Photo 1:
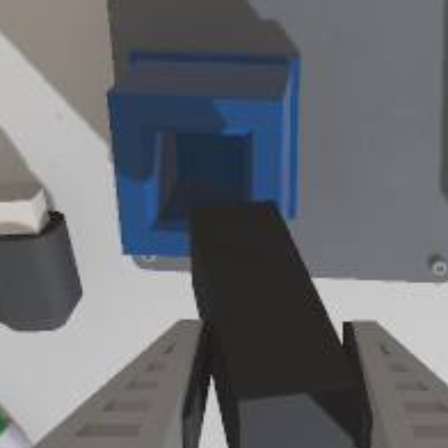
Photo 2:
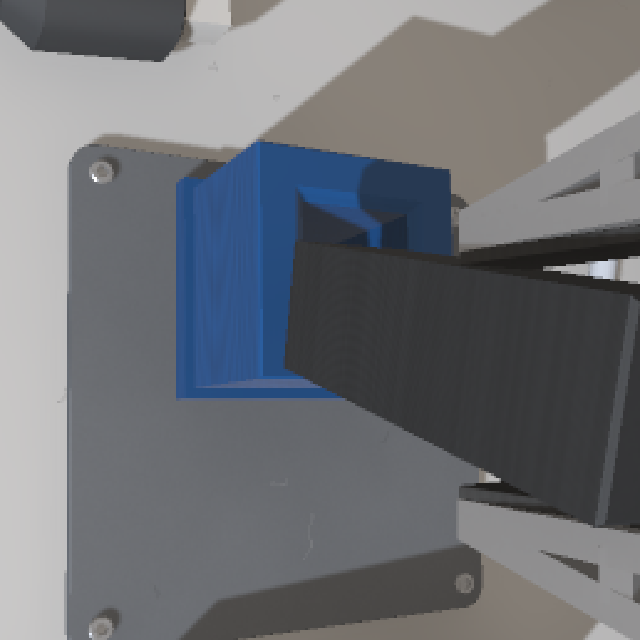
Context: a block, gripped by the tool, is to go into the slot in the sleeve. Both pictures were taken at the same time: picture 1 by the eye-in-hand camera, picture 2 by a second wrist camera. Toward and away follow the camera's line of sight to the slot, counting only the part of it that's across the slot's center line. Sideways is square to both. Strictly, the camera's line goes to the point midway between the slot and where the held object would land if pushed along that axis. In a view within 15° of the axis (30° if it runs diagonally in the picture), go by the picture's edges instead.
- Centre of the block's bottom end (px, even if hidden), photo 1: (231, 241)
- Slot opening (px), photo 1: (197, 181)
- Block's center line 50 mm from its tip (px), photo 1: (274, 371)
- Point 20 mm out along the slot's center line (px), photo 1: (183, 216)
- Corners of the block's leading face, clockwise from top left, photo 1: (189, 207), (271, 201), (271, 273), (193, 280)
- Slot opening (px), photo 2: (363, 266)
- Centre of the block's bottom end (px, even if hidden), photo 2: (344, 307)
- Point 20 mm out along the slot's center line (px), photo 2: (430, 243)
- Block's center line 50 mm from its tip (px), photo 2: (558, 371)
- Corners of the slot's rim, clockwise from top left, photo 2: (307, 198), (413, 211), (416, 330), (309, 325)
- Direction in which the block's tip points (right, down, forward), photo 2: [-0.43, -0.19, 0.88]
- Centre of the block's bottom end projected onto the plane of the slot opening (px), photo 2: (313, 315)
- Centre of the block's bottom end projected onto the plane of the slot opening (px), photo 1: (237, 223)
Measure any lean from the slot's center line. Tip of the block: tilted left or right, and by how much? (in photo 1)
Left by 15.1°
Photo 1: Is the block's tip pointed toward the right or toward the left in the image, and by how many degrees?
Toward the left, 15.1°
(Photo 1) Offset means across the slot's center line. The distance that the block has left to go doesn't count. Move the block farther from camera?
No
